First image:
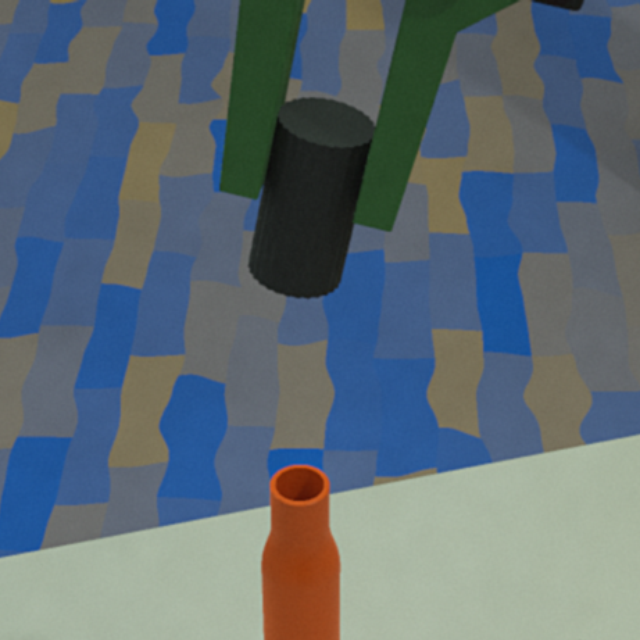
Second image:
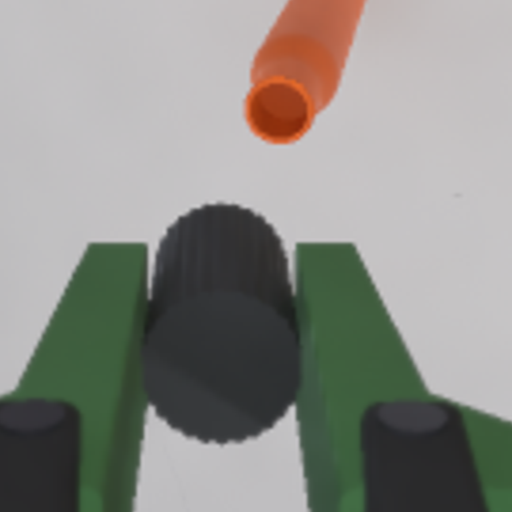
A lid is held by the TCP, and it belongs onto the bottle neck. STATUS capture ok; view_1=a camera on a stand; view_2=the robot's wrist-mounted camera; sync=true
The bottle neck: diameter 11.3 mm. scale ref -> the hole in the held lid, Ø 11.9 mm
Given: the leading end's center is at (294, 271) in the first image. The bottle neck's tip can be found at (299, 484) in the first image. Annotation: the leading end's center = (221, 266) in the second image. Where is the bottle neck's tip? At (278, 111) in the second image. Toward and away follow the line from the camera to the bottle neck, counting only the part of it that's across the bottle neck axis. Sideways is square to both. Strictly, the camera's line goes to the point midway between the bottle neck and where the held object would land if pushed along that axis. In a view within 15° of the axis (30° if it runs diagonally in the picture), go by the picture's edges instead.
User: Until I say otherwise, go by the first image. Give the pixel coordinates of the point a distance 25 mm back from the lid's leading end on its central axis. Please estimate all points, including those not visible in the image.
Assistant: (323, 139)
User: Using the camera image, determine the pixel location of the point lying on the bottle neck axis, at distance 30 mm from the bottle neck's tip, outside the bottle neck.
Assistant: (298, 360)
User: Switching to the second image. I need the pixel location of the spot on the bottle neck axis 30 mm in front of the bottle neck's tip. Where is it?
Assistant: (248, 176)
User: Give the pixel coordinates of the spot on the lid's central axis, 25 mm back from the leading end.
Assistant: (221, 354)
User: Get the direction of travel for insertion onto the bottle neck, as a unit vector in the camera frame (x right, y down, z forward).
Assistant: [0.19, -0.26, 0.95]
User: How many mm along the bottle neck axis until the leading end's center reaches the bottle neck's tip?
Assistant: 52 mm
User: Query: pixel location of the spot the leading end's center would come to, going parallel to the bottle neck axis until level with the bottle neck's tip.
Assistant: (279, 131)
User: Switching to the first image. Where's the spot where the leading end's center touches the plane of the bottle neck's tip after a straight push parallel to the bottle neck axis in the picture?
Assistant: (297, 496)
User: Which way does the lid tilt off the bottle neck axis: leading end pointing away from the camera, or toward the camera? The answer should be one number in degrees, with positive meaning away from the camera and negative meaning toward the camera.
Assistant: -2.8
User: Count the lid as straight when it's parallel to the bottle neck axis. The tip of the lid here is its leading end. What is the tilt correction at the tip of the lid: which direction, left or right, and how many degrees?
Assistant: Right, 11.0°
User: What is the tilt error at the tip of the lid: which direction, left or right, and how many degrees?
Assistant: Left, 11.0°
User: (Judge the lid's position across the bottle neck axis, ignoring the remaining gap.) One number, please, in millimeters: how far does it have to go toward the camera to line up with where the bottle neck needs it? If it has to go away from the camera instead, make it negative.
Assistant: -3 mm
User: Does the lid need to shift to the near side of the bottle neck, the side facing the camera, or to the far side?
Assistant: far
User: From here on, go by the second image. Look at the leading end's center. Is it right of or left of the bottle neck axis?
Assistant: Right
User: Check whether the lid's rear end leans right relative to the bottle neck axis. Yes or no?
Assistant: Yes
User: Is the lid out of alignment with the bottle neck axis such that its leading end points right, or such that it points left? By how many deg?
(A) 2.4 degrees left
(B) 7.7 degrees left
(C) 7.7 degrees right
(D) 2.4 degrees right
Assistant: B
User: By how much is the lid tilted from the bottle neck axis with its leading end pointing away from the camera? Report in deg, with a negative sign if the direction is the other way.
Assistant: 8.3
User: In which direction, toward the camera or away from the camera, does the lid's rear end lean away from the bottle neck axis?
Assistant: Toward
